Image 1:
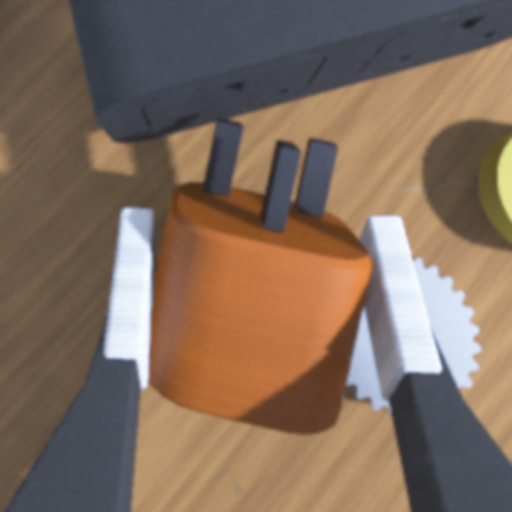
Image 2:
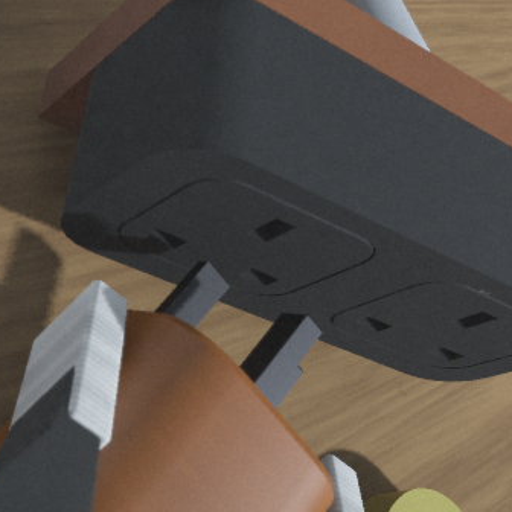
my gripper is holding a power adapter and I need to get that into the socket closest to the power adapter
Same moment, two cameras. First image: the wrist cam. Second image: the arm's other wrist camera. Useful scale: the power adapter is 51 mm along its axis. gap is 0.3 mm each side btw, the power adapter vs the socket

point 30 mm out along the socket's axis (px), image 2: (231, 413)
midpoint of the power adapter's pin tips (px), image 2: (279, 317)
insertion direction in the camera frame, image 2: [0.10, -0.79, 0.61]
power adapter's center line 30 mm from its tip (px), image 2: (168, 457)
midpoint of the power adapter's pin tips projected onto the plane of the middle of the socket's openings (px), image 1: (266, 86)
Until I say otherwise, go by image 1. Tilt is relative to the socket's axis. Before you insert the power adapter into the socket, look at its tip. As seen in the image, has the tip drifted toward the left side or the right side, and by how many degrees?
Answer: The right side, 29.6 degrees
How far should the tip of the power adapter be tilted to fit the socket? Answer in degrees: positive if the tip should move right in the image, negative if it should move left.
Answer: -29.6°
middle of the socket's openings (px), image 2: (244, 243)
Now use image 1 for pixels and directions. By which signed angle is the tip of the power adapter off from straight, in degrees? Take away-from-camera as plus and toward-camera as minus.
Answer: -16.7°
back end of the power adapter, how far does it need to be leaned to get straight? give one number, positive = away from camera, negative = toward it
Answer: -16.7°
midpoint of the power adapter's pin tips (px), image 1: (283, 137)
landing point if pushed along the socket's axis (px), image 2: (282, 255)
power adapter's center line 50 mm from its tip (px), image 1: (235, 360)
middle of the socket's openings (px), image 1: (231, 96)
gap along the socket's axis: 12.0 mm
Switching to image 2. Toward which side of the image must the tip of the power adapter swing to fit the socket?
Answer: Left
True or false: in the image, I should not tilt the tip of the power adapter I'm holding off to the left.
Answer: False
